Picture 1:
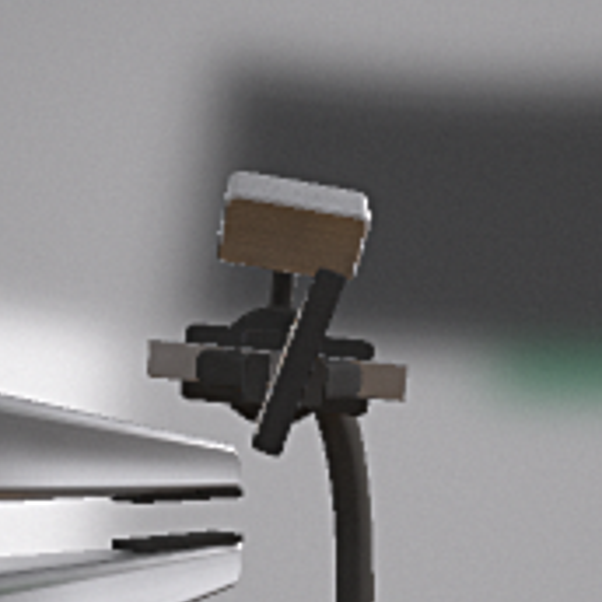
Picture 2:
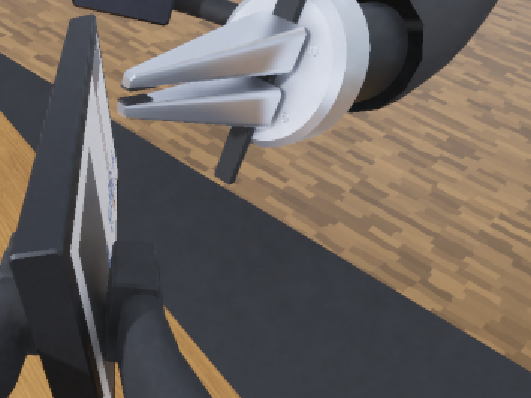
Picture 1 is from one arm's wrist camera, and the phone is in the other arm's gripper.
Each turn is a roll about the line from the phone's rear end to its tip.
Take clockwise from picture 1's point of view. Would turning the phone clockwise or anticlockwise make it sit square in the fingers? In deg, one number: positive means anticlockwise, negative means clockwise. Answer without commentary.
15
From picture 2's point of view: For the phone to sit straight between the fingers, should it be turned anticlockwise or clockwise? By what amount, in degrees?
15 deg clockwise
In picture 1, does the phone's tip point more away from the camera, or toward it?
toward
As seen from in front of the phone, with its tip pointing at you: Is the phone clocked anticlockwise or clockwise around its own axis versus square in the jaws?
clockwise
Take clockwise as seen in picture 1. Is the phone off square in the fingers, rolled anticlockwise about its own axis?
no
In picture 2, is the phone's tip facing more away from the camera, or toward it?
away
